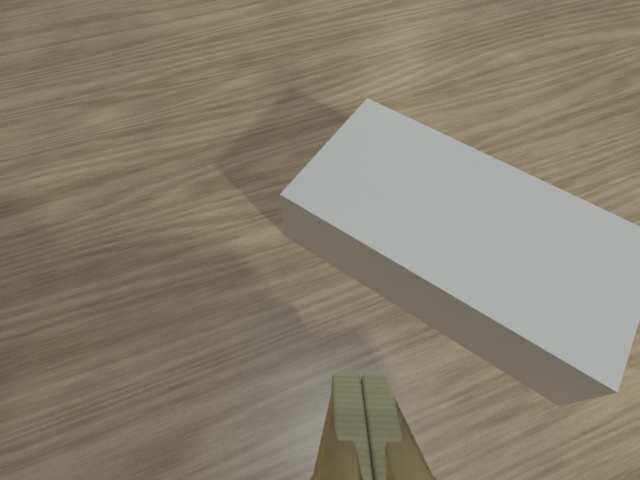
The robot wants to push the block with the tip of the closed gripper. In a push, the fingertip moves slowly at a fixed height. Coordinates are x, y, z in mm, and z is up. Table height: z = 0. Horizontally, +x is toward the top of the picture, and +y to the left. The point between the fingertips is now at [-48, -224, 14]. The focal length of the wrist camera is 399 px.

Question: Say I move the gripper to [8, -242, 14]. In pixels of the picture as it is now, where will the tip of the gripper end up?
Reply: [407, 210]

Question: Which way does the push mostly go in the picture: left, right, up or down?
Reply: up

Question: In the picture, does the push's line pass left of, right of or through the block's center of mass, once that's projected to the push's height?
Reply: Left of it

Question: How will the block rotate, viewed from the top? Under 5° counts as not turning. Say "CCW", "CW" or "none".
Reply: CW
